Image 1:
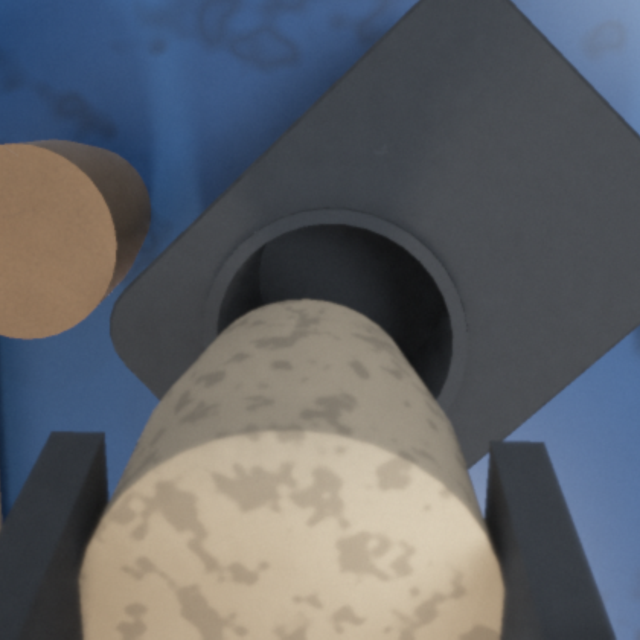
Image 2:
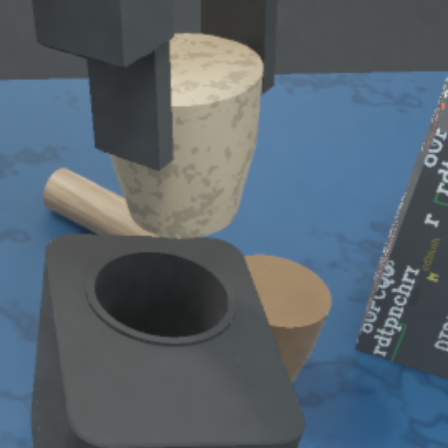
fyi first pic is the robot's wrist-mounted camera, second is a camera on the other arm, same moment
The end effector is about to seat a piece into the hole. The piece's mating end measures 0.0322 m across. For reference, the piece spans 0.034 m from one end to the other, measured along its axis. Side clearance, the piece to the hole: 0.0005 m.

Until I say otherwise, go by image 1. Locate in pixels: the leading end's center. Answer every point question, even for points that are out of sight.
(304, 398)
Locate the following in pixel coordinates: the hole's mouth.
(333, 340)
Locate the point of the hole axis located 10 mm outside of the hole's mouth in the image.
(325, 364)
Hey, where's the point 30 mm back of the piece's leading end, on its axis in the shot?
(293, 584)
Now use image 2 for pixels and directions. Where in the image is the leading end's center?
(183, 208)
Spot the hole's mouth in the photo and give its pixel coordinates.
(161, 292)
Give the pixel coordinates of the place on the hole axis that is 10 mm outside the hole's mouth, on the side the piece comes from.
(168, 259)
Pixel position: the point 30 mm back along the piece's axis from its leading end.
(180, 84)
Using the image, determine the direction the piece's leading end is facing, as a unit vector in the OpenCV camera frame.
[0.03, 0.75, 0.66]
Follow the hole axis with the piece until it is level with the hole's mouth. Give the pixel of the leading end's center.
(166, 293)
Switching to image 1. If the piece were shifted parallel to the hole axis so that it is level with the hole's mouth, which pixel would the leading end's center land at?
(328, 333)
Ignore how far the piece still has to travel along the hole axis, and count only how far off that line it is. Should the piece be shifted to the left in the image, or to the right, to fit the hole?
It should be shifted to the right.
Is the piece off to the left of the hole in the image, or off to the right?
It's off to the left.
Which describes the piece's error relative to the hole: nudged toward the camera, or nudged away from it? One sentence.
It's nudged toward the camera.
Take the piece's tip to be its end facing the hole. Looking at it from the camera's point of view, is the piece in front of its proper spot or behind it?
front
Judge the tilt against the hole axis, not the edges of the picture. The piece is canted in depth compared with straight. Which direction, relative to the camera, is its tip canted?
Toward the camera
